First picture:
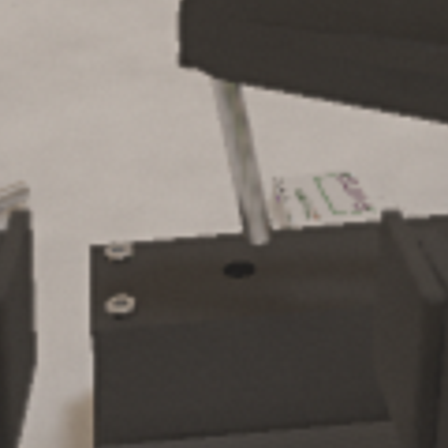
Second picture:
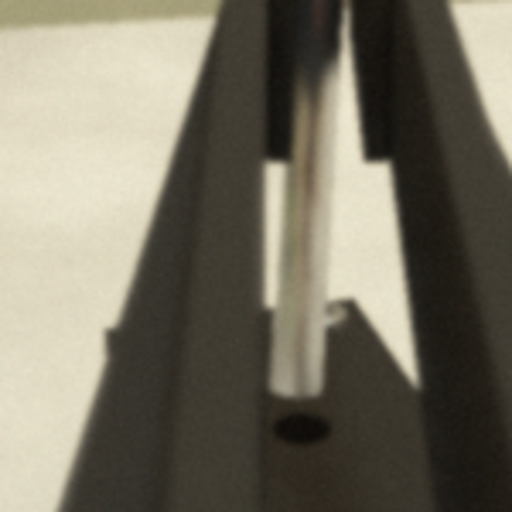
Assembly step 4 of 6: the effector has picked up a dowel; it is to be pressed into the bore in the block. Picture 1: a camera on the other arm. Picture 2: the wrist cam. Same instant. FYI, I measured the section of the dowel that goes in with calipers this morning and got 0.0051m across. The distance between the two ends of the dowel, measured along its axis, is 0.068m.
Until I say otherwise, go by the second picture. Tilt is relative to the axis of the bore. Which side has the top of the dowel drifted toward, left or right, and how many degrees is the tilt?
Right, 3°
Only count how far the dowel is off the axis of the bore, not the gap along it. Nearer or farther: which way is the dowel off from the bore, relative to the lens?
Nearer
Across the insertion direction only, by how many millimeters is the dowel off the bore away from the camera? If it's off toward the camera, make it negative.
-4 mm
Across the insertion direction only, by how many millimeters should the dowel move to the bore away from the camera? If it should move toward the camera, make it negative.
+4 mm
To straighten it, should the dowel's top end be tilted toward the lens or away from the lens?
Toward the lens, 9 degrees.
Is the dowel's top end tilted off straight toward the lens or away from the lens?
Away from the lens, 9 degrees.
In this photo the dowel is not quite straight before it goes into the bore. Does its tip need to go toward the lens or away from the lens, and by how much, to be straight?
Away from the lens, 9°
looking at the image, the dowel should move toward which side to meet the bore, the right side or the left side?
the right side
